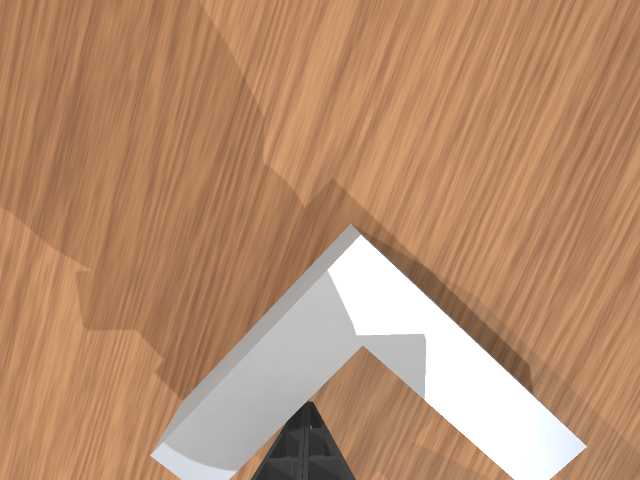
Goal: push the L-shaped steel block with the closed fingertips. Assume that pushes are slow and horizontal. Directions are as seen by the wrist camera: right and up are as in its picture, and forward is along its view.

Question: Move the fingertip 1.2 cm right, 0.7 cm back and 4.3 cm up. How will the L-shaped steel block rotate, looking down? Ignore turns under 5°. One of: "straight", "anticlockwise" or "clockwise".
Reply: clockwise

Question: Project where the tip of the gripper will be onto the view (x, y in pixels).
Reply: (333, 320)

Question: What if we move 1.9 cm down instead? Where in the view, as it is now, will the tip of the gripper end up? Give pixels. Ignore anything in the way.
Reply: (306, 454)
